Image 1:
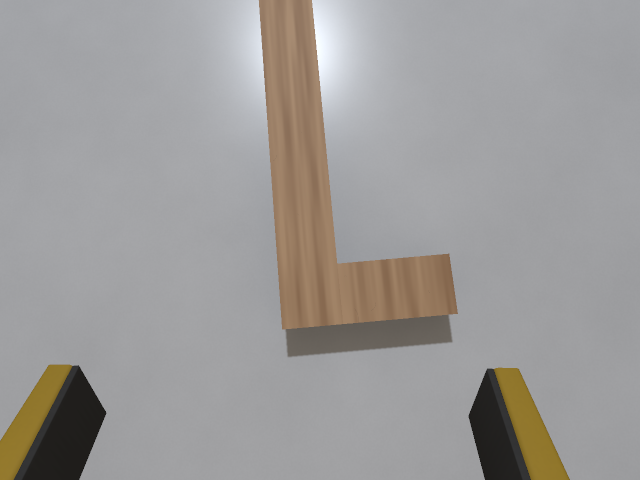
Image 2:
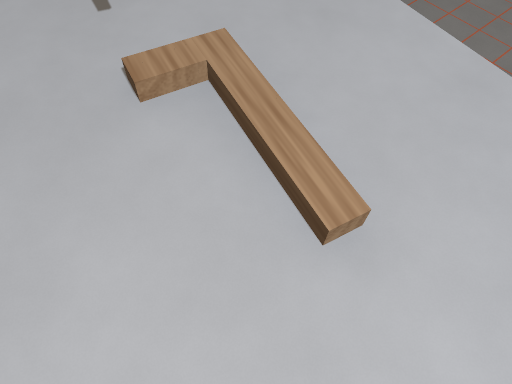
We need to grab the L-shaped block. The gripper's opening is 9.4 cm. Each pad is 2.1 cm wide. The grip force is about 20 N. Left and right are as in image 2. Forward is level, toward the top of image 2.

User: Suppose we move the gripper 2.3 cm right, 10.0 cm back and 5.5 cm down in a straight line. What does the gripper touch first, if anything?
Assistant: Nothing
